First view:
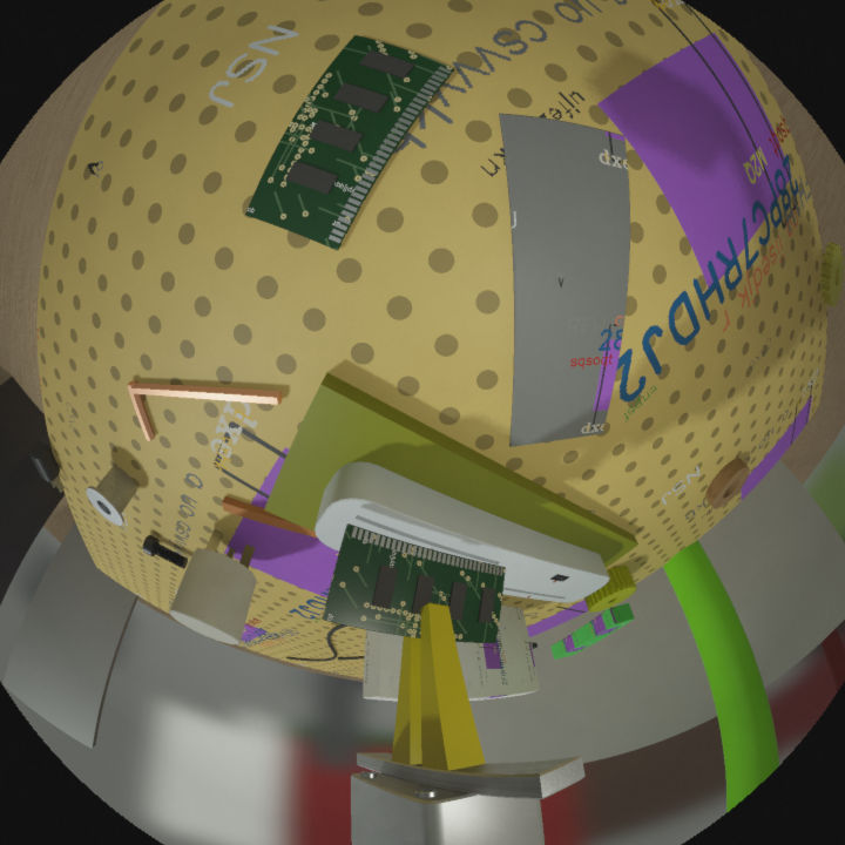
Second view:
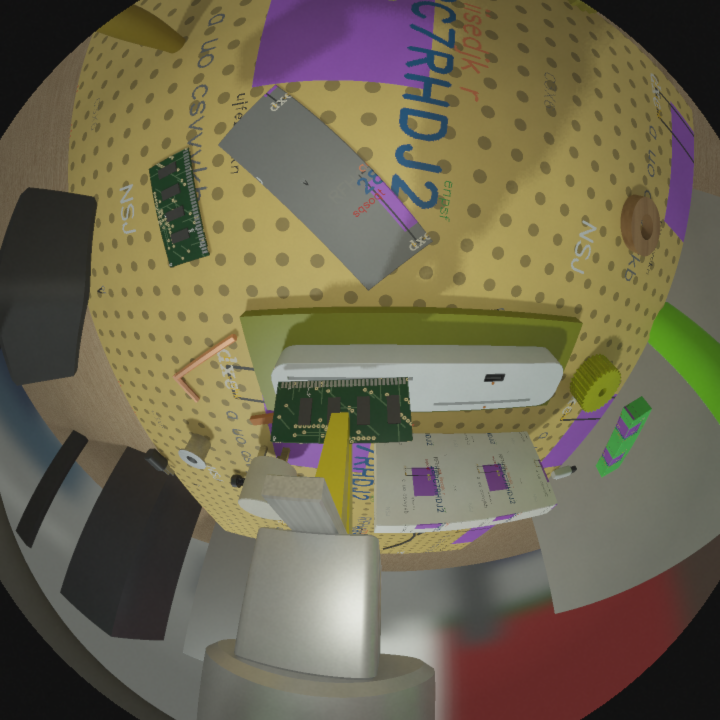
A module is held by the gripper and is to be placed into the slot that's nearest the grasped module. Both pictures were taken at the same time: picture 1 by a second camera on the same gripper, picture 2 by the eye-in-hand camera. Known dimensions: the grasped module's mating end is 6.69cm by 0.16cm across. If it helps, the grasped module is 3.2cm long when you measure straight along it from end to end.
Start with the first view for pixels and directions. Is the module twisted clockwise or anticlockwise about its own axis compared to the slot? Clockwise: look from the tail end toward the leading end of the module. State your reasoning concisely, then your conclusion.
Across its leading end, its midline runs from [351, 524] to [502, 566]
Matched to the slot, that would run from [352, 523] to [499, 566]
So it's rolled about 4° anticlockwise
Answer: Anticlockwise
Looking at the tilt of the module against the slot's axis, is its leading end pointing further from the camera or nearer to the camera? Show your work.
If it were straight, the module would be seen about 58° from end-on
It's seen about 79° from end-on
Its tail end leans 79 - 58 = 21° further from the camera, so its leading end points nearer to the camera
Answer: Nearer
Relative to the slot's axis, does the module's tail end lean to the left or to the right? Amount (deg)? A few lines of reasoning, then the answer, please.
Leading end at [435, 550]
30 mm back along its center line: [420, 631]
If it were straight, that would be at [442, 629]
The difference has a component of 22.4 px to the left
At about 3.13 px/mm, that's 22.4 / 3.13 = 7.2 mm
Its tail end leans asin(7.2 / 30) = 14° that way, so its leading end points to the right
Answer: Left, 14°
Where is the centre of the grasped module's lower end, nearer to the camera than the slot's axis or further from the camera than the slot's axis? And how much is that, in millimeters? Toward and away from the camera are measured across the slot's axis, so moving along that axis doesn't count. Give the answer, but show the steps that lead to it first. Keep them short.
The first view: leading end at [435, 550], slot at [436, 545]
The second view: leading end at [340, 380], slot at [349, 378]
Let g be the gap along the axis, d the offset away from the first view's camera, and s the offset to the right in the first view
s ≈ -0.5 mm
In the first view it looks 2.0 mm out along the axis: 0.84 g + 0.54 d = 2.0
In the second view it looks -4.0 mm across the axis (right is positive): 0.71 d + 0.7 s = -4.0
Solving: g = 5.7 mm, d = -5.1 mm
Answer: Nearer, 5.1 mm
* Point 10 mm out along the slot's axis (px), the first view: [438, 567]
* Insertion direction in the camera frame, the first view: [-0.04, -0.56, 0.83]
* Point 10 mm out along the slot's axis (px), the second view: [347, 391]
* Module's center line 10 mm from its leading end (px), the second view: [340, 398]
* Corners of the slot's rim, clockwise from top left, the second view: [288, 376], [412, 377], [411, 380], [288, 379]
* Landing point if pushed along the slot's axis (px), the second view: [341, 373]
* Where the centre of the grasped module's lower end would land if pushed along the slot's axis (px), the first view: [434, 538]
